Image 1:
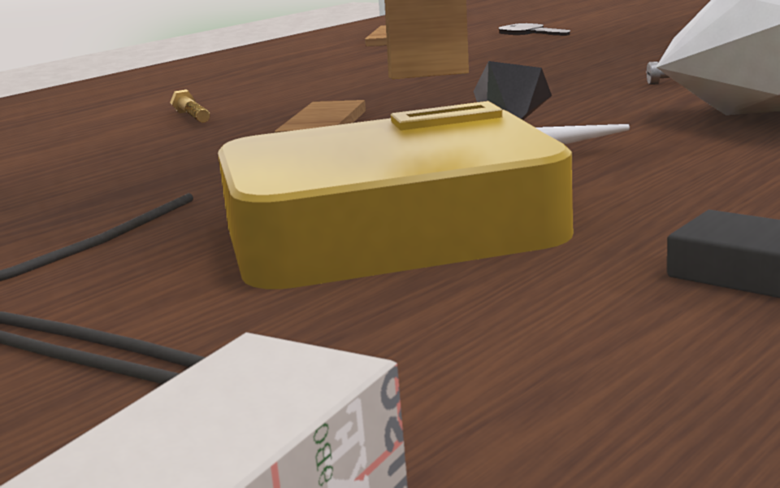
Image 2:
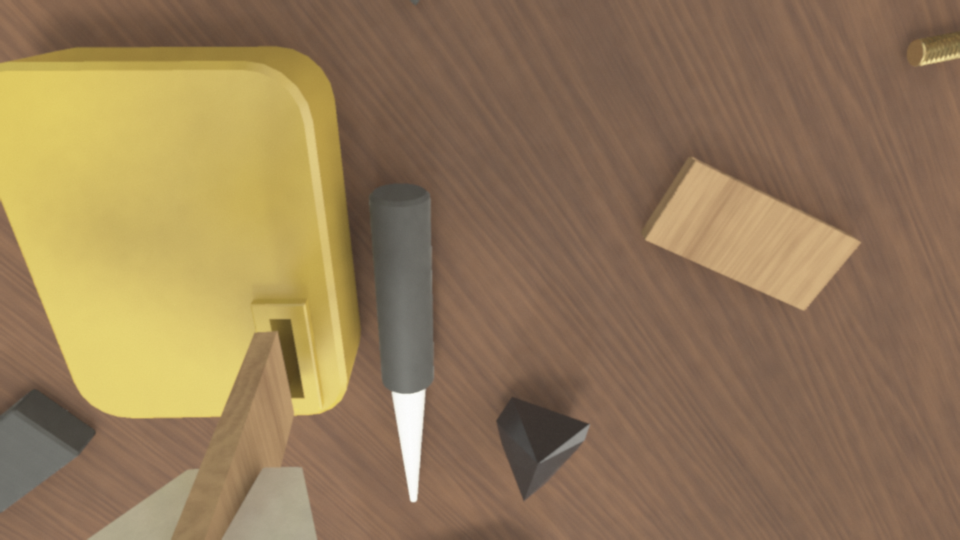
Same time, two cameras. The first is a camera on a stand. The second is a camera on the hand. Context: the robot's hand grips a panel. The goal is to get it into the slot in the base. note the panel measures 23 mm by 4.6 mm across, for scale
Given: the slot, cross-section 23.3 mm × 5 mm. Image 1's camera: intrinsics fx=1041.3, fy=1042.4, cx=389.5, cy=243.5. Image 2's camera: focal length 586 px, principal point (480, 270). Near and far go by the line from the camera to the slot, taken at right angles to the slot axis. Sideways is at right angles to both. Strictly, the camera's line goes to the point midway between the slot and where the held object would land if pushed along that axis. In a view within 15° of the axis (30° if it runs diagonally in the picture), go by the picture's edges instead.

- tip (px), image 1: (428, 75)
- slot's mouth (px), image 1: (445, 110)
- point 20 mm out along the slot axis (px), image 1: (441, 42)
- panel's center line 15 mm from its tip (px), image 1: (426, 23)
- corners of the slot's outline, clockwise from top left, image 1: (405, 114), (481, 104), (486, 107), (409, 117)
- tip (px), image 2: (275, 373)
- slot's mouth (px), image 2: (287, 360)
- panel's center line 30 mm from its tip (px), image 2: (240, 484)
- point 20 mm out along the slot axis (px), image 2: (262, 417)
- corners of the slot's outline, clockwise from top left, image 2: (269, 319), (290, 318), (304, 398), (284, 398)
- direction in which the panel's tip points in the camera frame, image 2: [-0.10, -0.49, 0.86]
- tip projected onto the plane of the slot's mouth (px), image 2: (288, 345)
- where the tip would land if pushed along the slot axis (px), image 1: (431, 112)
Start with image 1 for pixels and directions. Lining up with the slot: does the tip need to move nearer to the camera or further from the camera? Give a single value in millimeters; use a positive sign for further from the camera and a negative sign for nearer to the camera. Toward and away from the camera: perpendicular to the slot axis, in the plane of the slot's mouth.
0.2
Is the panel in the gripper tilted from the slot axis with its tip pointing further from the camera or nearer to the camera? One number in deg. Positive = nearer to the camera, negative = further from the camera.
4.6
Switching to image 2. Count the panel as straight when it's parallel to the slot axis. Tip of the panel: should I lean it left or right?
Right.
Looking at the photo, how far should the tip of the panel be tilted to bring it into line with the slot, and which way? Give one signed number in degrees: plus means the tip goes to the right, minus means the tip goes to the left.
4.7°
